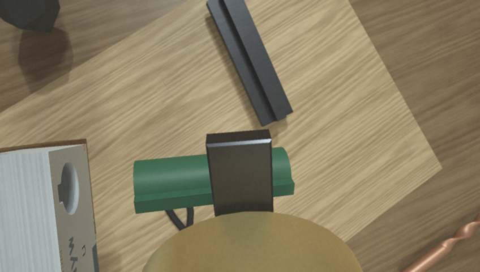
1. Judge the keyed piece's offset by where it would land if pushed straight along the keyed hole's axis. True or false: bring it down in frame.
False

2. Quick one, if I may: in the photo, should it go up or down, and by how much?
Up, 2.6 mm

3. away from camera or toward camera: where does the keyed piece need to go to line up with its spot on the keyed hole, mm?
away from camera, 18.8 mm

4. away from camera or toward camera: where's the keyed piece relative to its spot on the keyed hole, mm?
toward camera, 18.8 mm
